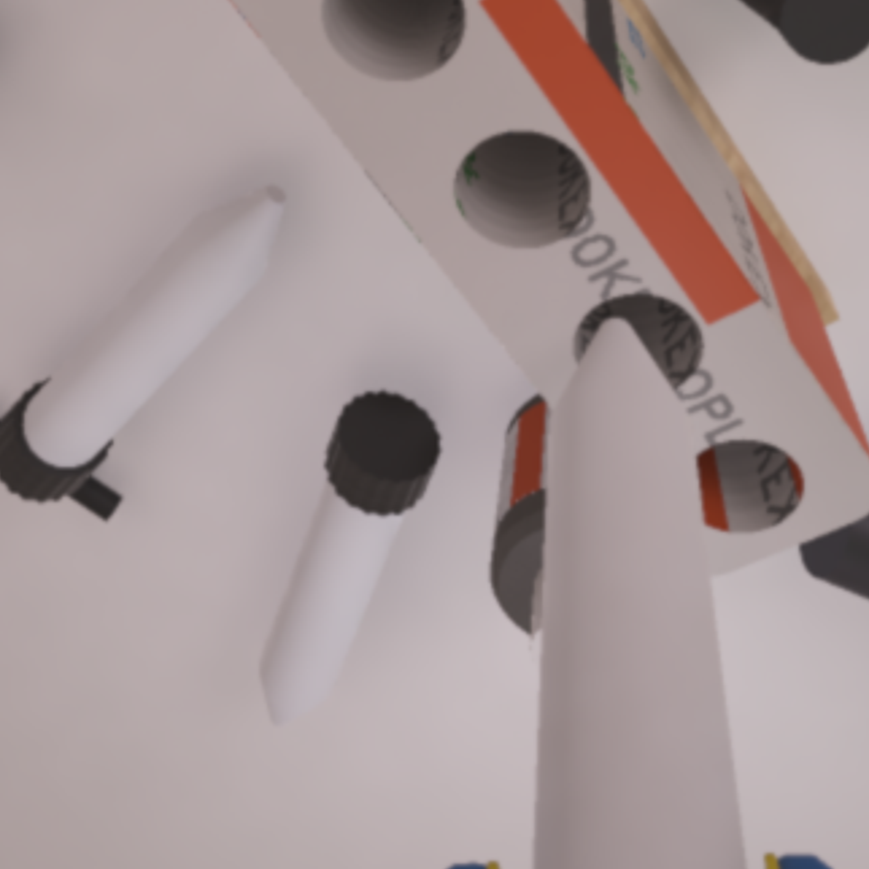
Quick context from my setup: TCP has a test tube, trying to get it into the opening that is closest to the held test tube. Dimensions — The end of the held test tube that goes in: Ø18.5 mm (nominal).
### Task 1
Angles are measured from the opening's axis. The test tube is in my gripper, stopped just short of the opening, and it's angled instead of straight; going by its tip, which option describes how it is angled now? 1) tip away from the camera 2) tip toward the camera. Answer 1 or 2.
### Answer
2
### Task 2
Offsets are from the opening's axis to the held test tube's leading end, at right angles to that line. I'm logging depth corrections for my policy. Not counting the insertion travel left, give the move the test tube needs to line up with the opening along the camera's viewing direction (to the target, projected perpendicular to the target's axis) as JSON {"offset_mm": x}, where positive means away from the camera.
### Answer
{"offset_mm": 4.6}
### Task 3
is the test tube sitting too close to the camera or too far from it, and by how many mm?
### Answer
too close to the camera, 4.6 mm
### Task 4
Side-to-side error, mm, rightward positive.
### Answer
-3.1 mm
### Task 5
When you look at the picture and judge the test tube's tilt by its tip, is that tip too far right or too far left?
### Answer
The tip is too far right.
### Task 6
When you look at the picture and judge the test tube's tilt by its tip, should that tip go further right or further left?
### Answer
The tip should go further left.
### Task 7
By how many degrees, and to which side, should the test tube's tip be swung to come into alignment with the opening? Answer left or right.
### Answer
2 degrees, left
